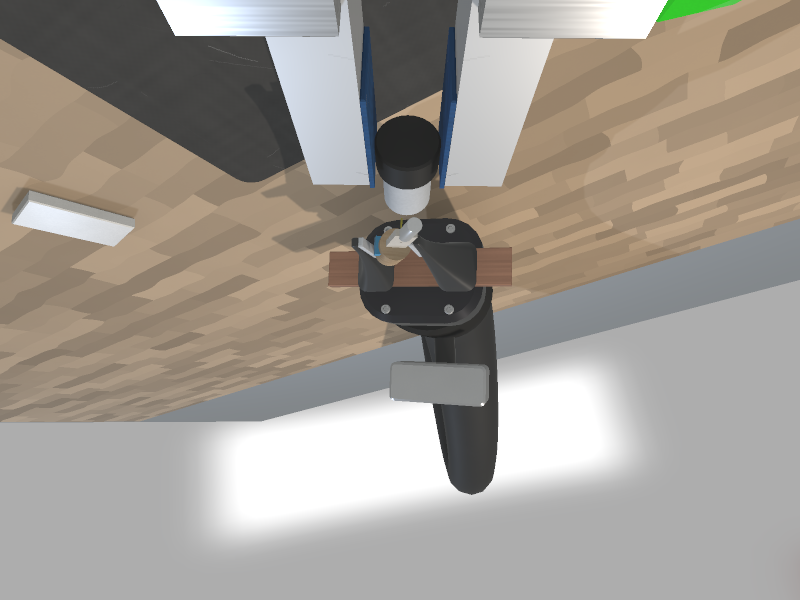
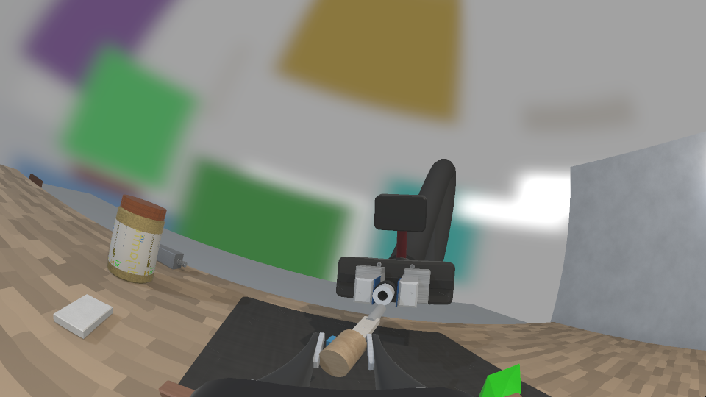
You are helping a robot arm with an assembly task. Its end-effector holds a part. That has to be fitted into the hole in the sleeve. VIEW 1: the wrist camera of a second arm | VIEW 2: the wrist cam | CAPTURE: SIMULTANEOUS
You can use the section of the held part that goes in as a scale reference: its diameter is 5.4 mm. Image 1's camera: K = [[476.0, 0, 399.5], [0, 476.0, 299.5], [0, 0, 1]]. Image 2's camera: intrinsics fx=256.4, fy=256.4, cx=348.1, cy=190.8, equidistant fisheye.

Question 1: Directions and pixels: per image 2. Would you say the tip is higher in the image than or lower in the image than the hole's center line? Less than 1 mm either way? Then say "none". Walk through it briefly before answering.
Tip at (381, 308), hole at (382, 295)
Gap along the axis ≈ 24.1 mm
Pushed straight in, it lands at (386, 300)
Its miss has a component of 5.2 px down in the image
Scale that way ≈ 1.5 px/mm
Offset = 5.2 / 1.5 = 3.5 mm
Answer: lower
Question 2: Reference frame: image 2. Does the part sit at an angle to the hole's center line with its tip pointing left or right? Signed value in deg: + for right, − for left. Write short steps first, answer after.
Tip at (381, 308)
50 mm back along its center line: (338, 358)
If it were straight, that would be at (363, 334)
The difference has a component of 27.5 px left
At about 2.59 px/mm, that's 27.5 / 2.59 = 10.6 mm
Its tail end leans asin(10.6 / 50) = 12° that way, so its tip points right
Answer: 12
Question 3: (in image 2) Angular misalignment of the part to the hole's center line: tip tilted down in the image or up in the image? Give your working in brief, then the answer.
Tip at (381, 308)
50 mm back along its center line: (338, 358)
If it were straight, that would be at (363, 334)
The difference has a component of 28.2 px down in the image
At about 2.35 px/mm, that's 28.2 / 2.35 = 12.0 mm
Its tail end leans asin(12.0 / 50) = 14° that way, so its tip points up in the image
Answer: up
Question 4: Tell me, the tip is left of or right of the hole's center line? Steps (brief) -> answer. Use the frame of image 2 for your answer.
Tip at (381, 308), hole at (382, 295)
Gap along the axis ≈ 24.1 mm
Pushed straight in, it lands at (386, 300)
Its miss has a component of 3.8 px right
Scale that way ≈ 1.55 px/mm
Offset = 3.8 / 1.55 = 2.5 mm
Answer: right
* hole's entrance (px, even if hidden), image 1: (406, 195)
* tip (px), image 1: (414, 224)
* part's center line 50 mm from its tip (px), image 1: (390, 249)
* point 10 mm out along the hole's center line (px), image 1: (406, 212)
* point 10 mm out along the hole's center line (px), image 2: (380, 298)
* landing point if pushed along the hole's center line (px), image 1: (416, 185)
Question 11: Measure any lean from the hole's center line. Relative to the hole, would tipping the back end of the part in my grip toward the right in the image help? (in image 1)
Yes
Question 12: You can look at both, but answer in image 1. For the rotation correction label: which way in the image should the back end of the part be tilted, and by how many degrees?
Right, 11°
